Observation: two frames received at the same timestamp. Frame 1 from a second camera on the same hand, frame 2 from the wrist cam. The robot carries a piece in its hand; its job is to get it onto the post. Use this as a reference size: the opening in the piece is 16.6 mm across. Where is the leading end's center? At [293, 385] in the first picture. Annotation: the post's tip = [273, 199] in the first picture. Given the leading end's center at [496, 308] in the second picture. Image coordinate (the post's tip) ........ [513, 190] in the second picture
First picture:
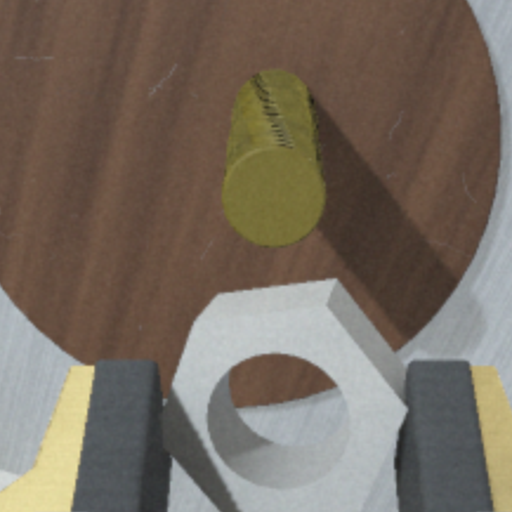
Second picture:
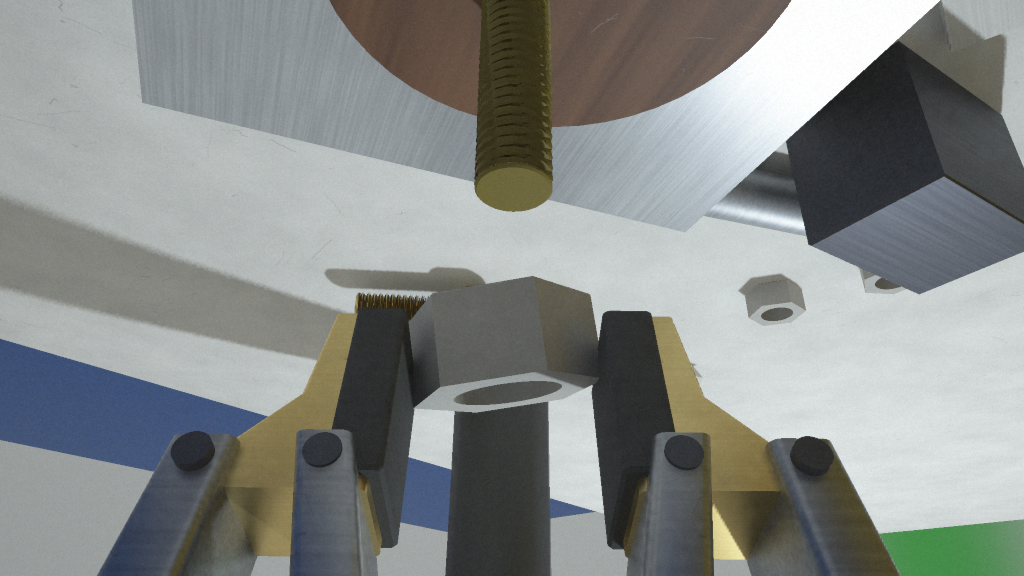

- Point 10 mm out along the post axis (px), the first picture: [273, 222]
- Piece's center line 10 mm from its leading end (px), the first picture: [282, 412]
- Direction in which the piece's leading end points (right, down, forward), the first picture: [0.14, -0.38, 0.92]
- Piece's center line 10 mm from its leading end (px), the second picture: [504, 370]
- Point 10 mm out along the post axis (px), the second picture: [512, 233]
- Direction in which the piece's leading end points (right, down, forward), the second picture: [-0.13, -0.94, 0.32]
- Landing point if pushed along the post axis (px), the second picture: [500, 145]
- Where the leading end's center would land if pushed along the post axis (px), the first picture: [290, 284]
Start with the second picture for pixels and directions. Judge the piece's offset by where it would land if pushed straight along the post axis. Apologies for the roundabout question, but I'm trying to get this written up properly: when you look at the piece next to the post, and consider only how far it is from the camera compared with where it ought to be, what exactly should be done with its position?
Move it farther from the camera
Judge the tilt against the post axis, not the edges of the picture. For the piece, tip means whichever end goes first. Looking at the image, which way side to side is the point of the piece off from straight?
Left
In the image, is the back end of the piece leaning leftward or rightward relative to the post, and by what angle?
Rightward, 8°
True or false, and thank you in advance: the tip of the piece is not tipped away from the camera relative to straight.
True
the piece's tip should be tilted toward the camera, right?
no
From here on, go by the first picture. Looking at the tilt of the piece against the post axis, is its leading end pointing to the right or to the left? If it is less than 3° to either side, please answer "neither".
Right
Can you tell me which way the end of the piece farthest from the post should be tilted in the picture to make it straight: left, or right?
Right
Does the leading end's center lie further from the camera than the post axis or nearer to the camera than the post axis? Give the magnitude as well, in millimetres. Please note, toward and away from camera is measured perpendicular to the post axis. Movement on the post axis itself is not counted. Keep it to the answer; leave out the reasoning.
13.4 mm further
